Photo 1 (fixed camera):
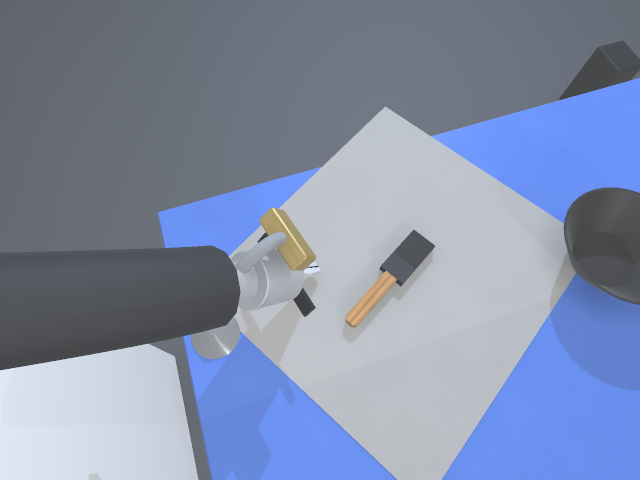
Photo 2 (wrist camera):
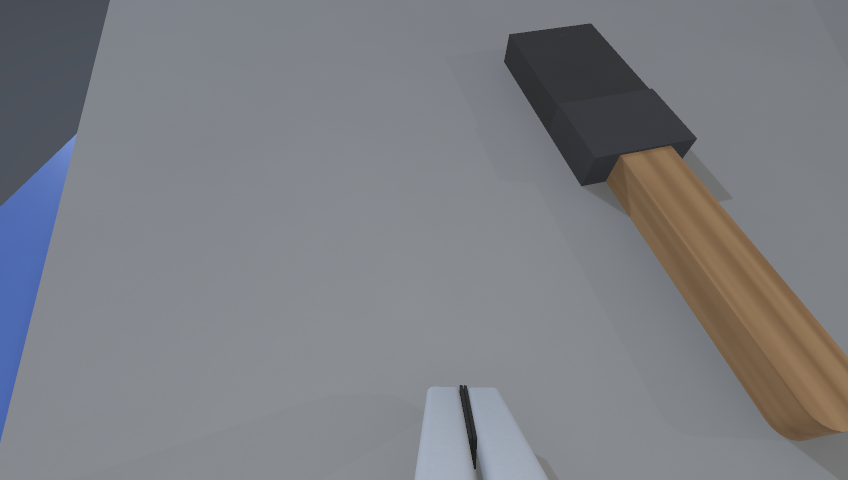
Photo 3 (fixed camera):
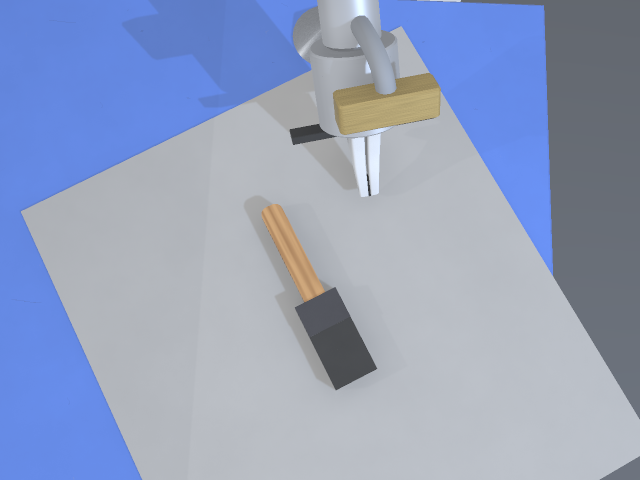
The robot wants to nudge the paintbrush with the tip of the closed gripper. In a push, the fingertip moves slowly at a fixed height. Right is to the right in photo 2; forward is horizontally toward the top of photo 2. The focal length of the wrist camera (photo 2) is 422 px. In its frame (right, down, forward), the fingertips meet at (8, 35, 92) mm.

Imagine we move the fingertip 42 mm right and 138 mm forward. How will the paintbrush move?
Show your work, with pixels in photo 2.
The push goes from (462, 398) to (549, 43).
In photo 2, it goes mostly up.
The center of mass is at (631, 155). Projected to the push's height, it's at (634, 150).
The push's line passes left of the center of mass.
Pushing up, left of the center of mass, turns it clockwise.
Answer: It slides, and turns clockwise by about 15° (seen from above).
